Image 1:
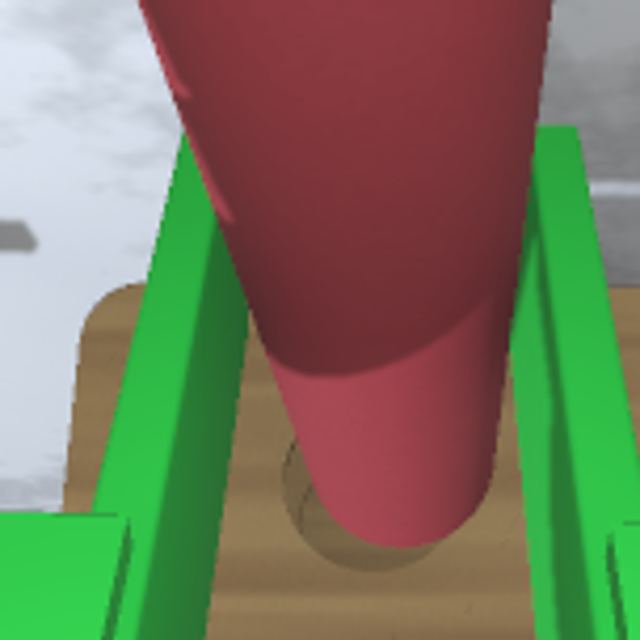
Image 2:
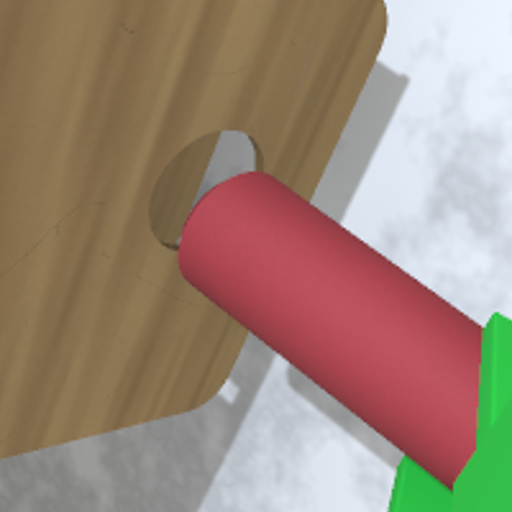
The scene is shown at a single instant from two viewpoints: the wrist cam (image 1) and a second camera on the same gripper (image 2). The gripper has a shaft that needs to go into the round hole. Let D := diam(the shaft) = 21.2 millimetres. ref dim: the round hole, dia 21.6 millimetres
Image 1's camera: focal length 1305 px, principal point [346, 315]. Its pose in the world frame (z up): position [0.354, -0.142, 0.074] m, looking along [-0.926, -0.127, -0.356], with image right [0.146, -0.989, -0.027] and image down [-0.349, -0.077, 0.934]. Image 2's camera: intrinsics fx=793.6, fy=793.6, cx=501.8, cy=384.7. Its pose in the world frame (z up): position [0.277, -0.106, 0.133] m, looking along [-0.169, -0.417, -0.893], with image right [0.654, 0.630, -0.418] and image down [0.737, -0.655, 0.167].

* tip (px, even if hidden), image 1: [402, 460]
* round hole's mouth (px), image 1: [373, 480]
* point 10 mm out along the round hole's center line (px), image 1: [371, 458]
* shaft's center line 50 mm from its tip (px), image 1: [382, 289]
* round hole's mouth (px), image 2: [209, 193]
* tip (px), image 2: [225, 225]
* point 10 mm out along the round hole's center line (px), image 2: [253, 228]
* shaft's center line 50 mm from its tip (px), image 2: [471, 411]
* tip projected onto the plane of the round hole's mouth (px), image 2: [209, 212]
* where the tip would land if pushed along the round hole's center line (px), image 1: [402, 468]
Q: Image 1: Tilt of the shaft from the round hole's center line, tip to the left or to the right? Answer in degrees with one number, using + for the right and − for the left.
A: 2
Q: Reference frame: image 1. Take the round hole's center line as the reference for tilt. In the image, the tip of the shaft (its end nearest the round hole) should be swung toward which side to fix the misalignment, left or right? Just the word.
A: left
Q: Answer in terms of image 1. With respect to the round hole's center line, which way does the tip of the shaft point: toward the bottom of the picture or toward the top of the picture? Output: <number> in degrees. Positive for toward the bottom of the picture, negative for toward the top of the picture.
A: 1
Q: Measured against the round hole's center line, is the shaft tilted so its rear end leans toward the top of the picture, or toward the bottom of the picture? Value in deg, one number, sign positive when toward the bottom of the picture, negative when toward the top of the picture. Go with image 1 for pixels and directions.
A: -1
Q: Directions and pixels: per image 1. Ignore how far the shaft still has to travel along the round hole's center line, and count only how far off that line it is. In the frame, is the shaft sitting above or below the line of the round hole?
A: Above
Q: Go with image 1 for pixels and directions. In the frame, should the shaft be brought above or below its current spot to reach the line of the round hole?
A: Below
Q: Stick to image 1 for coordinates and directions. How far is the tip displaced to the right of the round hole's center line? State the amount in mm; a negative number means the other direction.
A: 3.4
